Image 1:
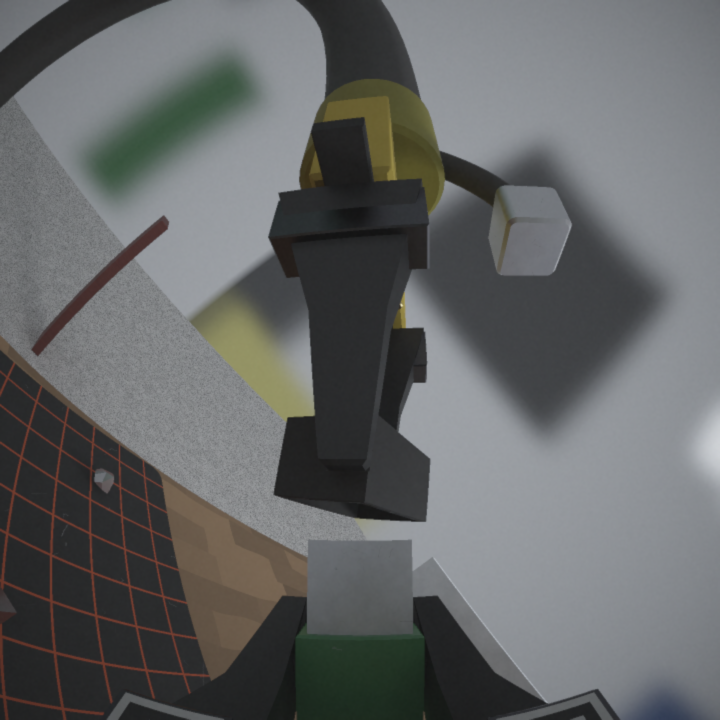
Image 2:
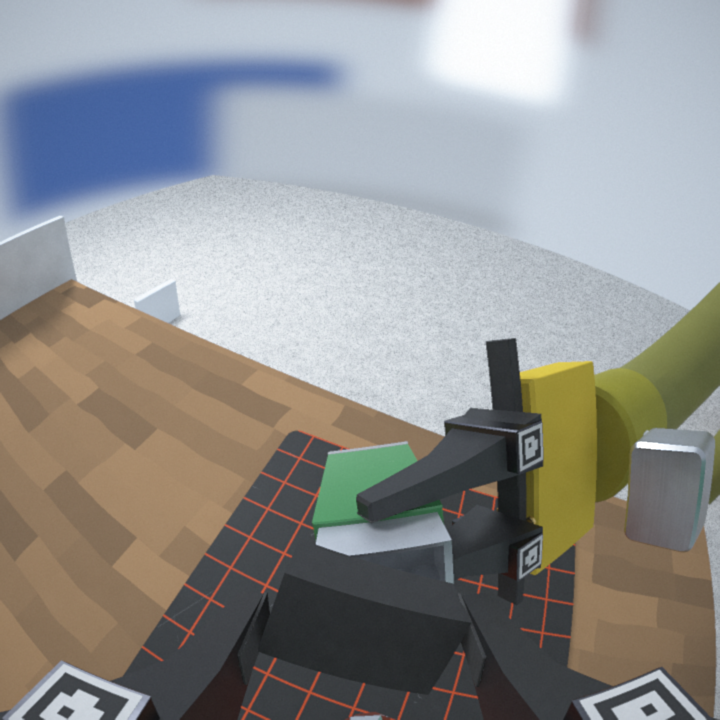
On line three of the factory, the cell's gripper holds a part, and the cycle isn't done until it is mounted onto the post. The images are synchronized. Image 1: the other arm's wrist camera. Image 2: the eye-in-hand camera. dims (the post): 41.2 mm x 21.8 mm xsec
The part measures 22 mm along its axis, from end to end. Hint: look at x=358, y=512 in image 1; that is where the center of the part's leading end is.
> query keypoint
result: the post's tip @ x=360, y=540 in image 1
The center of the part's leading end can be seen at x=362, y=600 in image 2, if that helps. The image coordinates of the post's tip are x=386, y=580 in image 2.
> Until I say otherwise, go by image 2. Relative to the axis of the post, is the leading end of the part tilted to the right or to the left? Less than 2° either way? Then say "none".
none

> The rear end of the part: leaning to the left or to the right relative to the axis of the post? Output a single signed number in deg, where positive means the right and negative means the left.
-1

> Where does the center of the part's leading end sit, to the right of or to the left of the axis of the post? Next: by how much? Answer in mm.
7.5 mm left

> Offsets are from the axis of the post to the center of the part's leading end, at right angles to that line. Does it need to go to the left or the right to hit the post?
right

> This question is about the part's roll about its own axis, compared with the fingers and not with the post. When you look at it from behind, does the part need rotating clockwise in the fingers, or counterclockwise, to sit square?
counterclockwise

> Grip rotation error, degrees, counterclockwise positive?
-19°

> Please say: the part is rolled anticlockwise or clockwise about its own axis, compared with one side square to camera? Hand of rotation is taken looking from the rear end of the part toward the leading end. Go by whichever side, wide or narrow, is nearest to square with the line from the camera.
Clockwise

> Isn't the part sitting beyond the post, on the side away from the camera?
Yes

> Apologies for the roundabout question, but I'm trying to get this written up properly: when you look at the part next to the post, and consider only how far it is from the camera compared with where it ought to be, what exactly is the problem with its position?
It's too far from the camera

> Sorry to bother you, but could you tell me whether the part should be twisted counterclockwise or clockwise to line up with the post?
Counterclockwise

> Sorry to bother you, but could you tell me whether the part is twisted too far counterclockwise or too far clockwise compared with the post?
Clockwise

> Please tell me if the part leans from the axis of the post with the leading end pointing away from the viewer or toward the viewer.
Away

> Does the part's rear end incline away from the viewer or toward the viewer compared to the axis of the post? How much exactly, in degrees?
7° toward

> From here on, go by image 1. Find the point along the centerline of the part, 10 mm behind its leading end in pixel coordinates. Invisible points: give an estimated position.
x=362, y=478

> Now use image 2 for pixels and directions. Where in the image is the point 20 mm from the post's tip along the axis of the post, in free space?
x=392, y=621

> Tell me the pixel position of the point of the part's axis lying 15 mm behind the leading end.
x=362, y=629

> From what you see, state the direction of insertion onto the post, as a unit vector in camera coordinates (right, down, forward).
[-0.02, -0.03, 1.00]

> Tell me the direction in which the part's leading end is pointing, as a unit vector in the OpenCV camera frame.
[0.01, 0.08, 1.00]

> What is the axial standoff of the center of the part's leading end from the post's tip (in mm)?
8.3

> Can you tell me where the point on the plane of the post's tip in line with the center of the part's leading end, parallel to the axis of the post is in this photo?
x=361, y=584

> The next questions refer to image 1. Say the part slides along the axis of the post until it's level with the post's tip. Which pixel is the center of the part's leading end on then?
x=358, y=541
